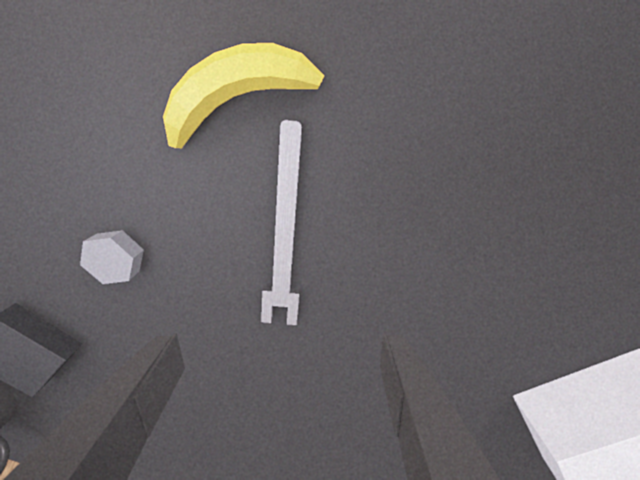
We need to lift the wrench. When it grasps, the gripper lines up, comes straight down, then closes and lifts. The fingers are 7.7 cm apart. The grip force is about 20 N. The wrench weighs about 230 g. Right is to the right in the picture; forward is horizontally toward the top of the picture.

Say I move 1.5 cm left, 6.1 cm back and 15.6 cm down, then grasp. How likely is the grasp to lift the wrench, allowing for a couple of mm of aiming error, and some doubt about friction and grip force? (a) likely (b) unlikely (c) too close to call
c

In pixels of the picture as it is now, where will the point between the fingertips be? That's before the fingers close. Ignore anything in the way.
(287, 281)

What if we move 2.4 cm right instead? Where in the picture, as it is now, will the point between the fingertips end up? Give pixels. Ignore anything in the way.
(342, 350)

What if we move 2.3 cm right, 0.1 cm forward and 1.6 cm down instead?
(339, 323)
